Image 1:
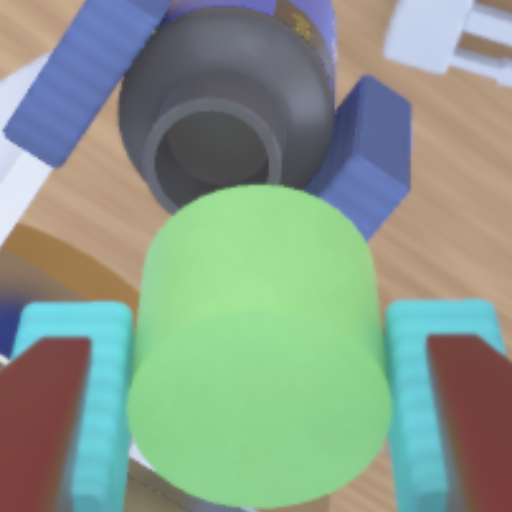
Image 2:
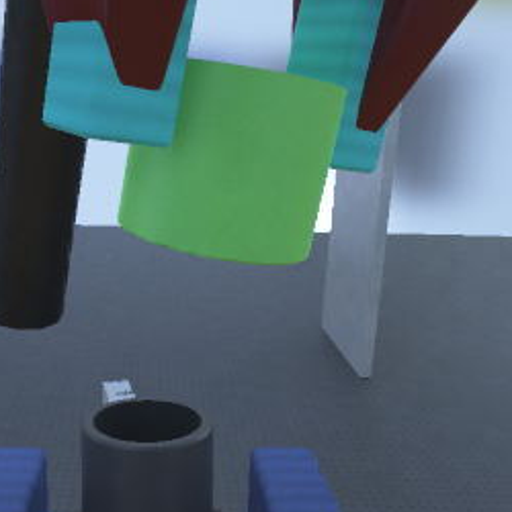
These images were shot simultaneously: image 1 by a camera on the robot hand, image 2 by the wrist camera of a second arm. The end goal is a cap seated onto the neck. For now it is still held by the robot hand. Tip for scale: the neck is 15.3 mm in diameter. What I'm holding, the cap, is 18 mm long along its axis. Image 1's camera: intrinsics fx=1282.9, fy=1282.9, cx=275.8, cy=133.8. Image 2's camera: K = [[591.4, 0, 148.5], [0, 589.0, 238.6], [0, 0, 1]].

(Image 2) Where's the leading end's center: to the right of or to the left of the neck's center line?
right
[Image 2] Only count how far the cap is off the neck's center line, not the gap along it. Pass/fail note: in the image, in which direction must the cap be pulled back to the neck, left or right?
Left
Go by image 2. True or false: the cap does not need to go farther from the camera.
True
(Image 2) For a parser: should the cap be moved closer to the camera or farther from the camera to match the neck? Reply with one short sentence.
It should be moved closer to the camera.
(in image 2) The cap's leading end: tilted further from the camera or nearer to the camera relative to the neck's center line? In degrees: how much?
further, 8 degrees
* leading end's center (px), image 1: [258, 280]
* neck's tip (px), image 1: [211, 165]
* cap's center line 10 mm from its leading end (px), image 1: [259, 349]
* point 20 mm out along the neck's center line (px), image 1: [191, 238]
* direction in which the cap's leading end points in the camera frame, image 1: [-0.01, -0.51, 0.86]
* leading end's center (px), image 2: [211, 236]
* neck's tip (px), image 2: [147, 419]
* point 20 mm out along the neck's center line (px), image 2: [146, 247]
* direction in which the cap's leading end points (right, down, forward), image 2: [-0.17, 0.96, 0.22]
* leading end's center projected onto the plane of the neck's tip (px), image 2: [210, 417]
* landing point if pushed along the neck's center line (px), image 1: [270, 197]
